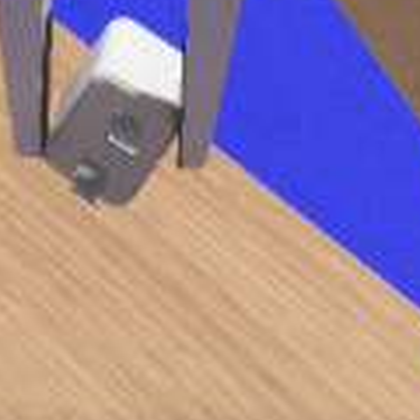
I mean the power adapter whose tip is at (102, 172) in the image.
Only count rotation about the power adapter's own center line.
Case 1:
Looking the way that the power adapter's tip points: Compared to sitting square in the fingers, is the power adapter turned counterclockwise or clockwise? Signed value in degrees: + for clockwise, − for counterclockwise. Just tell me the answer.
-31
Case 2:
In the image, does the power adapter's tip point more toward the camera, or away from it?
toward
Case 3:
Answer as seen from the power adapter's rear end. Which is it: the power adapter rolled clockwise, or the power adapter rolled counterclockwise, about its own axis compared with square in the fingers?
counterclockwise
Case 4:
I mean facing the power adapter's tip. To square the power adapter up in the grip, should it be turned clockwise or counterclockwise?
counterclockwise
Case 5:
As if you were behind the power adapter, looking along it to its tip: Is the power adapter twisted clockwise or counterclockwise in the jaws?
counterclockwise
